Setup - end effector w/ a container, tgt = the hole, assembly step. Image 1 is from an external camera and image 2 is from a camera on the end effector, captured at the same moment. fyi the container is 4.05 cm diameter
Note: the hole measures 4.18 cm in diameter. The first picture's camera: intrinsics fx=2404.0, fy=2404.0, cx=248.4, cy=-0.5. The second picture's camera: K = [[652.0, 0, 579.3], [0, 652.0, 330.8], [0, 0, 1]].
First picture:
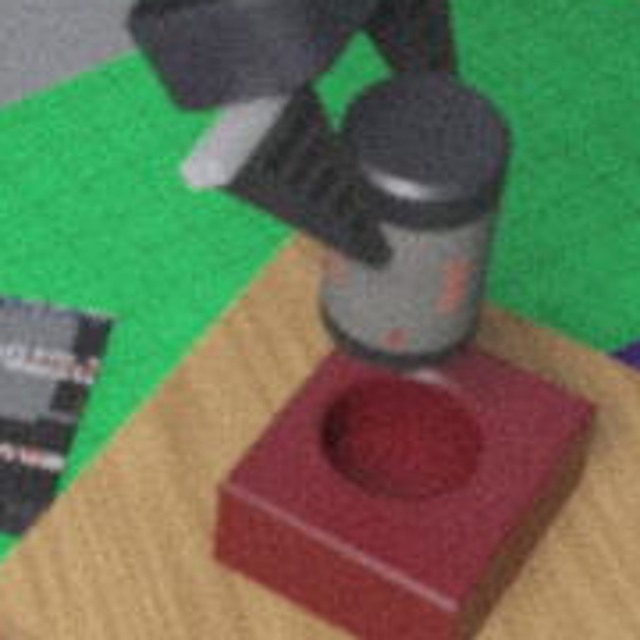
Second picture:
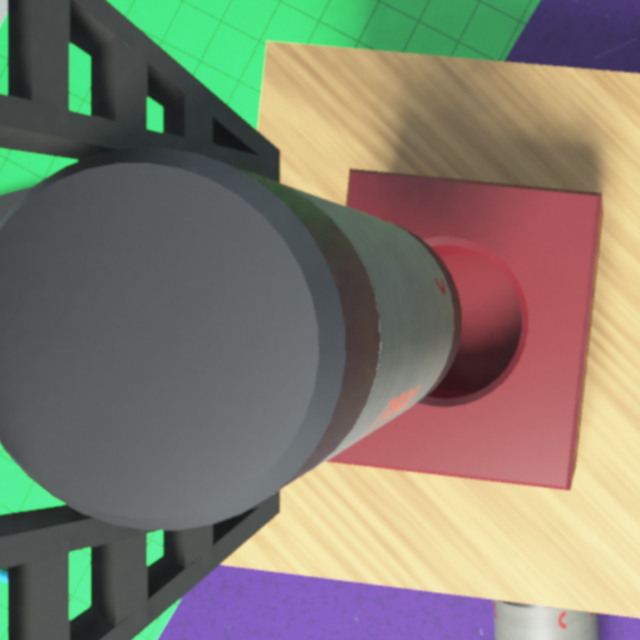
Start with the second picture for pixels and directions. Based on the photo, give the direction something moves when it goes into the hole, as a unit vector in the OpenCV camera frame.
[0.05, 0.00, 1.00]
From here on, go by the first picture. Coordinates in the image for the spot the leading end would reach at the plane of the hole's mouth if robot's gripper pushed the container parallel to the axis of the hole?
(382, 422)
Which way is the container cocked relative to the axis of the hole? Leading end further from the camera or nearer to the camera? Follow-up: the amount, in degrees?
4° further
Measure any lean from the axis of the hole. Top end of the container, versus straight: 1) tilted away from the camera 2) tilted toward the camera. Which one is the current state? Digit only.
2
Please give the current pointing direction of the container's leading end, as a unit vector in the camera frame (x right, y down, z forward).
[-0.06, 0.73, 0.69]
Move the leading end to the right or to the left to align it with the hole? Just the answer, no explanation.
right
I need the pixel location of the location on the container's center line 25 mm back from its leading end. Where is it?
(408, 248)
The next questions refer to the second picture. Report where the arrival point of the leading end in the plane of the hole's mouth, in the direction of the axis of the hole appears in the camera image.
(423, 321)
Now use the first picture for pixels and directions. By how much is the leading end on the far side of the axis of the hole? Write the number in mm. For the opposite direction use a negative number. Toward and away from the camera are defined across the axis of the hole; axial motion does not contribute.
1.7
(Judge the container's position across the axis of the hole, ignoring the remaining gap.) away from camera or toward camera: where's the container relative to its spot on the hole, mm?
away from camera, 1.7 mm
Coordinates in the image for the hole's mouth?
(402, 430)
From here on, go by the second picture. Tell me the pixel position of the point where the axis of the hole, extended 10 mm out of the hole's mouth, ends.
(433, 321)
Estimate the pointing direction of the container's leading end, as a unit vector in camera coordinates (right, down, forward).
[0.01, -0.06, 1.00]
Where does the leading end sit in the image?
(365, 318)
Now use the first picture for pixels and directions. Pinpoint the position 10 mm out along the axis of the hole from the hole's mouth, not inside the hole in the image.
(405, 405)
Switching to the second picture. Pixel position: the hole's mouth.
(443, 321)
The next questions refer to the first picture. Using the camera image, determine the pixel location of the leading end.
(397, 313)
